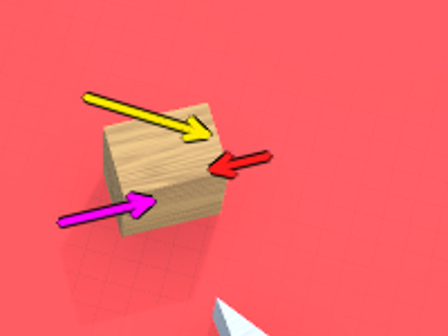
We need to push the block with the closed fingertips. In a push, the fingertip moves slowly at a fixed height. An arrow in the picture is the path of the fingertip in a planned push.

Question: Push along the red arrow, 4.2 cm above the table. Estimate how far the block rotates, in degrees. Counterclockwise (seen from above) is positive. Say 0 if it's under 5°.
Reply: -21
